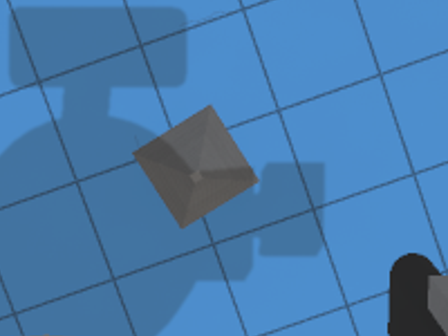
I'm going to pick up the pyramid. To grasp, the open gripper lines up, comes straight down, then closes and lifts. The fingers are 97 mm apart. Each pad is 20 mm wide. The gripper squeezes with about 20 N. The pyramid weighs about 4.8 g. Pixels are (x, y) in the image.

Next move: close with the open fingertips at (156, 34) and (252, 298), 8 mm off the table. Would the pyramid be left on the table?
Yes
